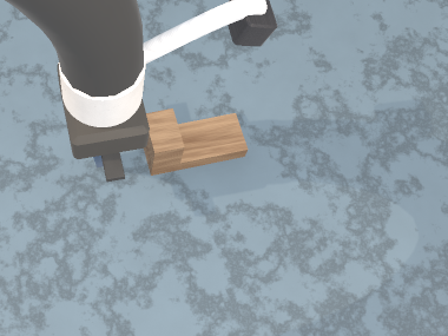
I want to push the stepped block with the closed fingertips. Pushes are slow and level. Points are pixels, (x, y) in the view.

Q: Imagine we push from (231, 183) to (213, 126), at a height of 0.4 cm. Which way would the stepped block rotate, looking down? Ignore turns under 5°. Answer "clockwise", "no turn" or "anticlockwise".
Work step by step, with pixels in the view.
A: In the view, it goes mostly up.
The center of mass is at (182, 142). Projected to the push's height, it's at (180, 148).
The push's line passes right of the center of mass.
Pushing up, right of the center of mass, turns it counterclockwise.
Answer: anticlockwise
